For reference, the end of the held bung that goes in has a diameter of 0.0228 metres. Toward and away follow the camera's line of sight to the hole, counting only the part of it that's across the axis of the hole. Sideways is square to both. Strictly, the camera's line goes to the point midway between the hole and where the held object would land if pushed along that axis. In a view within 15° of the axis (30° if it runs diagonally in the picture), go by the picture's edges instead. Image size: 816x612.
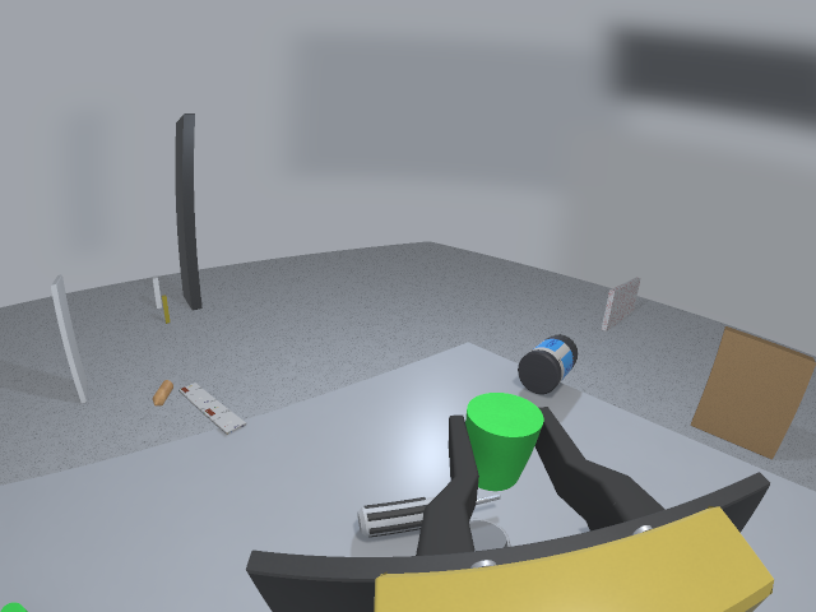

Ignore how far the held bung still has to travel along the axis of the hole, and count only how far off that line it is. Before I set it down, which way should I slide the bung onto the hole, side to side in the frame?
Right
